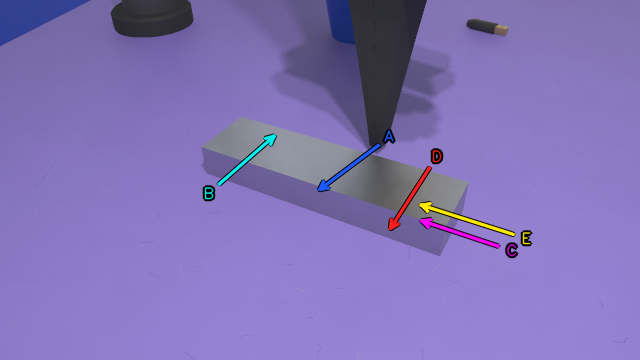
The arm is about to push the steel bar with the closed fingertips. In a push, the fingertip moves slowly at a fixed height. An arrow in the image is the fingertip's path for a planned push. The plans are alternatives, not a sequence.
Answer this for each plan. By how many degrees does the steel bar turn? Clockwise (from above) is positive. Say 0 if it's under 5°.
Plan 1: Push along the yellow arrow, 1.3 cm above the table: 0
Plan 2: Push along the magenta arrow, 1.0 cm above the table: 0
